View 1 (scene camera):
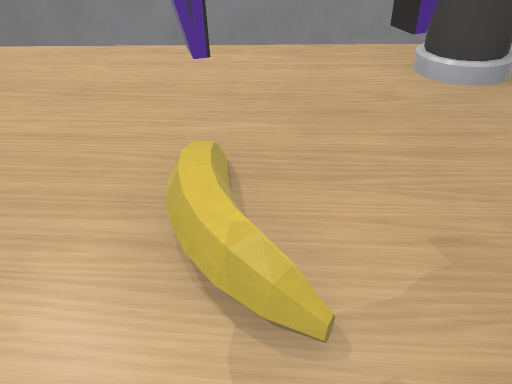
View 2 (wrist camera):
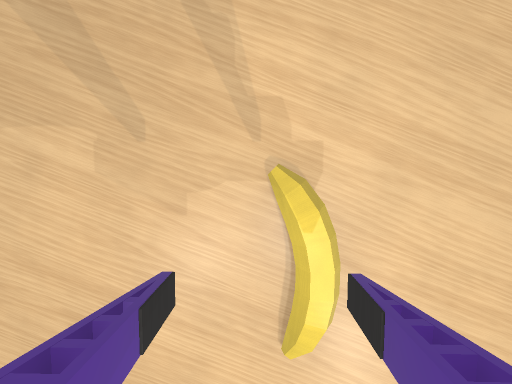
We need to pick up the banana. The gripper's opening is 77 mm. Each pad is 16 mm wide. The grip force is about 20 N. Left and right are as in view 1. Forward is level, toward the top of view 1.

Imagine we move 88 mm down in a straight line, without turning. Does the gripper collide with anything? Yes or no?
Yes
